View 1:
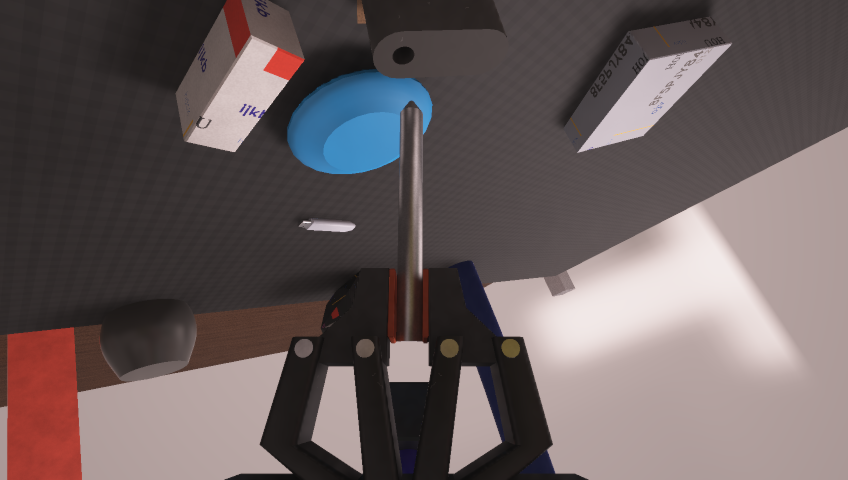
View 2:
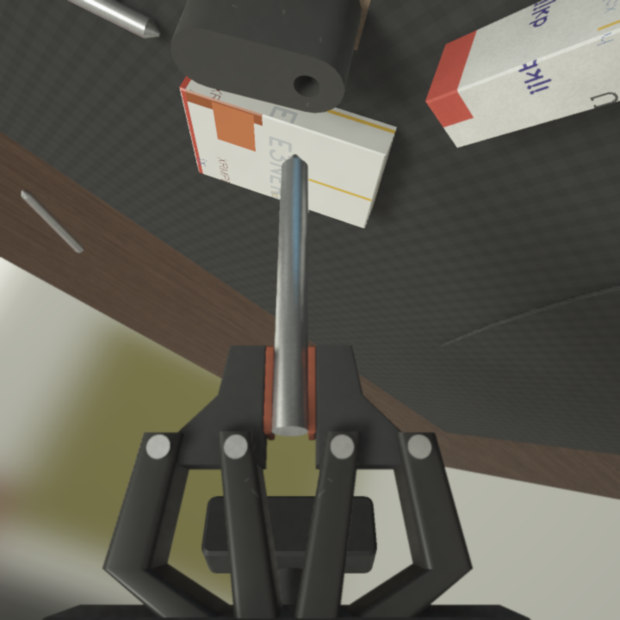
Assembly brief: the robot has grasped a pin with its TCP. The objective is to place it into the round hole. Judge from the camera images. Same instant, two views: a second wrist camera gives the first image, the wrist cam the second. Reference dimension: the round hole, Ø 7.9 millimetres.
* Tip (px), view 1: (411, 102)
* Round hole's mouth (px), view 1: (403, 55)
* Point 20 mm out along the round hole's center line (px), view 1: (413, 99)
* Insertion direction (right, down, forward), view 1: [-0.19, -0.91, 0.37]
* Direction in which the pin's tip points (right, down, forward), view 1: [0.00, -0.96, 0.27]
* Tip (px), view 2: (295, 156)
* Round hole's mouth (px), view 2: (306, 86)
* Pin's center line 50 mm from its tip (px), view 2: (292, 317)
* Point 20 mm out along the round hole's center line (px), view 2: (292, 141)
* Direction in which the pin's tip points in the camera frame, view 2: [0.00, -0.88, 0.48]
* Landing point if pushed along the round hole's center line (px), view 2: (310, 93)
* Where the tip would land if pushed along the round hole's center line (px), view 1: (399, 51)
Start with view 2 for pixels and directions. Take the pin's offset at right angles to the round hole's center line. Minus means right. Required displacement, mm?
1.6 mm
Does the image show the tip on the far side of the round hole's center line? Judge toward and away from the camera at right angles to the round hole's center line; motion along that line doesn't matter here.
Yes
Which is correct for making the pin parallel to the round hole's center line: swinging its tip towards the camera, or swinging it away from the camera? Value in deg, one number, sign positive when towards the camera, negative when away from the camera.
9
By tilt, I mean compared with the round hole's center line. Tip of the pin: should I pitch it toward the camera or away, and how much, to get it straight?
Toward, 9°
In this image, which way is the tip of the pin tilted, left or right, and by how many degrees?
Left, 9 degrees
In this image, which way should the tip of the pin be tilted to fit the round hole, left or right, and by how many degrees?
Right, 9 degrees
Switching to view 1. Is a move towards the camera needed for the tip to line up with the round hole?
No
